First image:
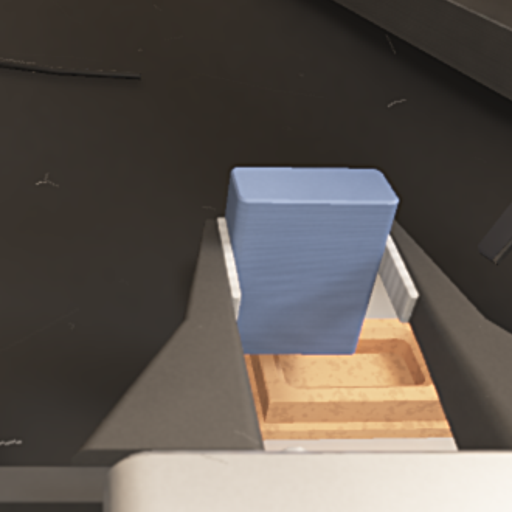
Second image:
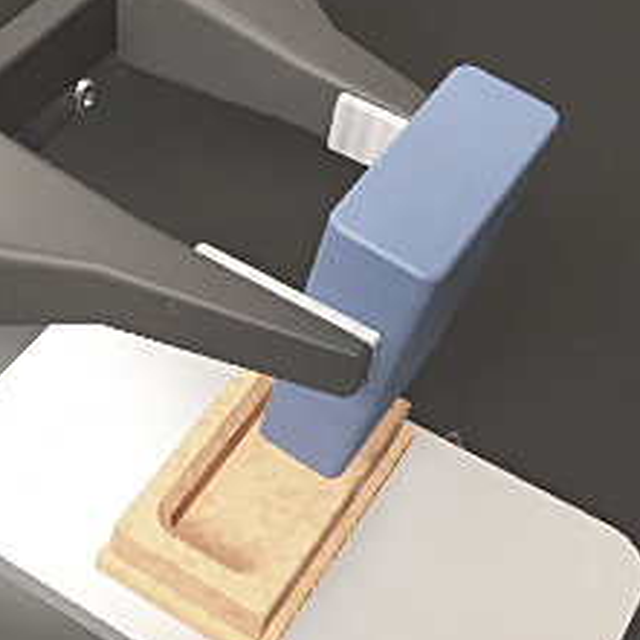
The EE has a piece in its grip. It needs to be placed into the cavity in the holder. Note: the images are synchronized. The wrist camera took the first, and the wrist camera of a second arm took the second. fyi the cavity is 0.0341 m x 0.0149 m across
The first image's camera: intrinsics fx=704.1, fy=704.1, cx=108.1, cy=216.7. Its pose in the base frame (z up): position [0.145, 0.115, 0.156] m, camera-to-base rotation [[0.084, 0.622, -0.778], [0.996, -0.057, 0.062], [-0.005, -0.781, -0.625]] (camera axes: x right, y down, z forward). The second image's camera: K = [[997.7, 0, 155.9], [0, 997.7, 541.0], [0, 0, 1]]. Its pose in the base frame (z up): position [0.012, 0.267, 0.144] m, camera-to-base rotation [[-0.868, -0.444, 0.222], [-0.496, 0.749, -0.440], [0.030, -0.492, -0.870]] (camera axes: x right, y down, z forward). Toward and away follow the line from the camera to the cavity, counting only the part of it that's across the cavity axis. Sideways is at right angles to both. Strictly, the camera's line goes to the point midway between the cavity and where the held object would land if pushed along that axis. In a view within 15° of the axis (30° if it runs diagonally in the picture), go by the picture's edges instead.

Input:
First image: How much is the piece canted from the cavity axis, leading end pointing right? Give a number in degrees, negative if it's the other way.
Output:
1

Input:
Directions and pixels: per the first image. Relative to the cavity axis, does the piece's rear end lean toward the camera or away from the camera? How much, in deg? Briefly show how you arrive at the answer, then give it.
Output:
Leading end at (281, 335)
30 mm back along its center line: (301, 237)
If it were straight, that would be at (301, 244)
The difference has a component of 7.3 px away from the camera
At about 2.83 px/mm, that's 7.3 / 2.83 = 2.6 mm
Its rear end leans asin(2.6 / 30) = 5° that way, so its leading end points toward the camera
Final answer: away, 5°

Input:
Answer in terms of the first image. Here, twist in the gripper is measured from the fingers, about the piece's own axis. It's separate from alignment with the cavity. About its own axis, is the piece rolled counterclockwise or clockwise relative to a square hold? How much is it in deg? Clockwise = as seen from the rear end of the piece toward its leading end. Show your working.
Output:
Across its leading end, its midline runs from (216, 334) to (346, 336)
Square in the fingers, that would run from (216, 334) to (346, 336)
So it's rolled about 0°
Final answer: 0°

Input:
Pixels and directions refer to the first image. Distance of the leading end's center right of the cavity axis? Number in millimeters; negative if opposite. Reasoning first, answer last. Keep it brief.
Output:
Leading end at (281, 335), cavity at (350, 356)
Gap along the axis ≈ 3.6 mm
Pushed straight in, it lands at (279, 345)
Its miss has a component of 71.7 px left
Scale that way ≈ 4.23 px/mm
Offset = 71.7 / 4.23 = 17.0 mm
Final answer: -17.0
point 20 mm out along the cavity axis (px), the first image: (368, 299)
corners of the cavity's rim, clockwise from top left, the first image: (275, 334), (409, 333), (430, 380), (288, 382)
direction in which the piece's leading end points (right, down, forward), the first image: [-0.01, 0.83, 0.56]
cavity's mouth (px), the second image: (268, 461)
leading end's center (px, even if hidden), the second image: (349, 385)
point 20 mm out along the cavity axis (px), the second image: (287, 376)
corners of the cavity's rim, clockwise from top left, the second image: (282, 365), (365, 408), (251, 568), (163, 516)
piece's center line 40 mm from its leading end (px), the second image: (439, 189)
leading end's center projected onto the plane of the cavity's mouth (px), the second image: (344, 399)

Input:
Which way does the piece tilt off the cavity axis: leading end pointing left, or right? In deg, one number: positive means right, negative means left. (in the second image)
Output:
-4

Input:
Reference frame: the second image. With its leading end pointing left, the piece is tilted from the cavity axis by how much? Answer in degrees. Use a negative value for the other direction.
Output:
4
